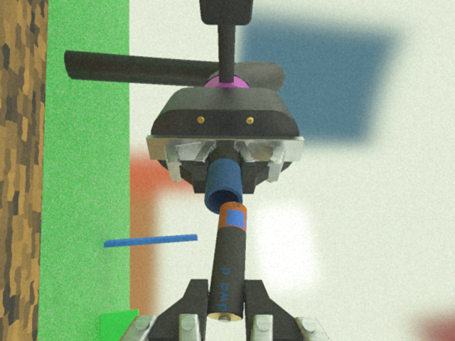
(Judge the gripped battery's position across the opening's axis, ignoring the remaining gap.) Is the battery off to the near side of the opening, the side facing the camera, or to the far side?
far
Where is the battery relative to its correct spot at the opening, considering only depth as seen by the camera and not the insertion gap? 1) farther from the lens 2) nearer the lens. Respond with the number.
1
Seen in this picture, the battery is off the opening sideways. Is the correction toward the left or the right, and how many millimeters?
Toward the left, 5.3 mm
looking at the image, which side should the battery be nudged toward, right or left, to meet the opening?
left
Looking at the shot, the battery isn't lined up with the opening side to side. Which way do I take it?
Left
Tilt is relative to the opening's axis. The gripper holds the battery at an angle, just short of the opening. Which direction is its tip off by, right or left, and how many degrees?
Right, 5 degrees
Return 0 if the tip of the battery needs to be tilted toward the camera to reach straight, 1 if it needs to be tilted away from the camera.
1
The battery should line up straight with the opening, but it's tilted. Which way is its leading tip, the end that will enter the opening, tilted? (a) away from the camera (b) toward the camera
b
